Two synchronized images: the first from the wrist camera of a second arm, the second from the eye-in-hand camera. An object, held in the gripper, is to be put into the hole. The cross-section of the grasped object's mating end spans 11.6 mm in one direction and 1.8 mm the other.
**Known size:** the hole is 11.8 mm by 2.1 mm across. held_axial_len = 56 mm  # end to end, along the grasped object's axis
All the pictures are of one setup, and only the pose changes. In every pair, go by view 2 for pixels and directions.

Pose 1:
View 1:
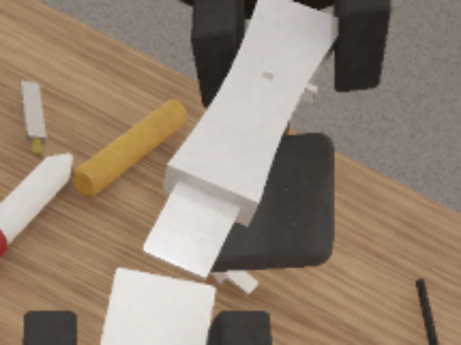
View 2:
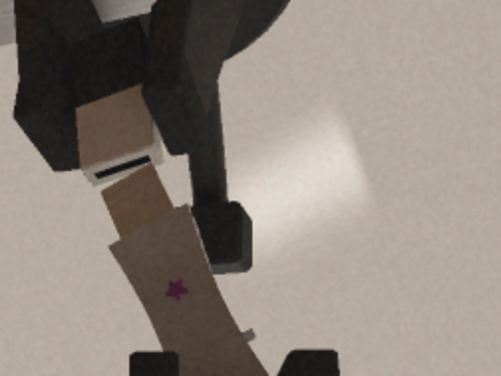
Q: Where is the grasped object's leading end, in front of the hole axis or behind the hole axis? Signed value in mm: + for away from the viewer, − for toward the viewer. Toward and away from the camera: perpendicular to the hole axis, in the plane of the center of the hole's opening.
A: -1

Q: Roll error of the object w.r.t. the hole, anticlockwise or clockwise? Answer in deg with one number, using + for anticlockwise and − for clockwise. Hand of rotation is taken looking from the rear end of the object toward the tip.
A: -1.3

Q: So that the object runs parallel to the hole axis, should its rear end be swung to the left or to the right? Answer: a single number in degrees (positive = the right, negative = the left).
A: -14.6

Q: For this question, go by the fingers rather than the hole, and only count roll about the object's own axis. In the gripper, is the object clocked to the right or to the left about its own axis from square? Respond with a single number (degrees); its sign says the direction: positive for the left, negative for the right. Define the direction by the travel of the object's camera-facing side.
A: 17.8

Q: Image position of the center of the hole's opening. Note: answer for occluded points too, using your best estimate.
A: (122, 167)

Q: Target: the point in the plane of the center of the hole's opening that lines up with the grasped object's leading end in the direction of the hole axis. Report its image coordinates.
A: (125, 162)

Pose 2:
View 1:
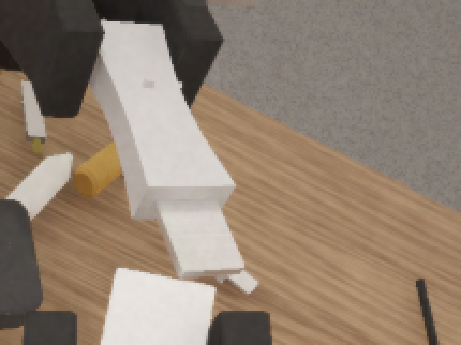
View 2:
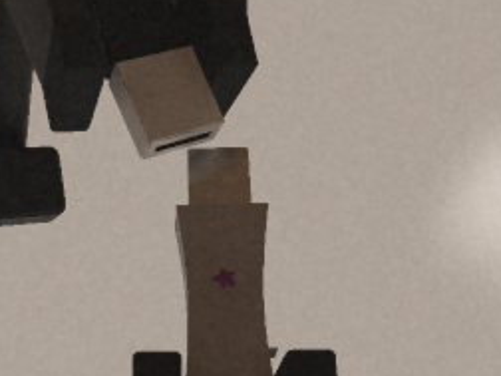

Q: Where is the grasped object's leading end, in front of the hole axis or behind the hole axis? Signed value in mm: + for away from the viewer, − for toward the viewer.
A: 6

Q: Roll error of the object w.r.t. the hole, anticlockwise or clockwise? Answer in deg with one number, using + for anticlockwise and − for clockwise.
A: 14.8

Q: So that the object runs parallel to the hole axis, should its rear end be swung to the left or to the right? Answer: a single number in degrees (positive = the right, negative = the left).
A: 17.5

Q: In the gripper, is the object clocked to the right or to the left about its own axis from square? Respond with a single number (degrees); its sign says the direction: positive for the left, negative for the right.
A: 0.0

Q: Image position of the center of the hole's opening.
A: (183, 141)

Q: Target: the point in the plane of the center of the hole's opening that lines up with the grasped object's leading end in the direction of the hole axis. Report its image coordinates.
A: (212, 138)
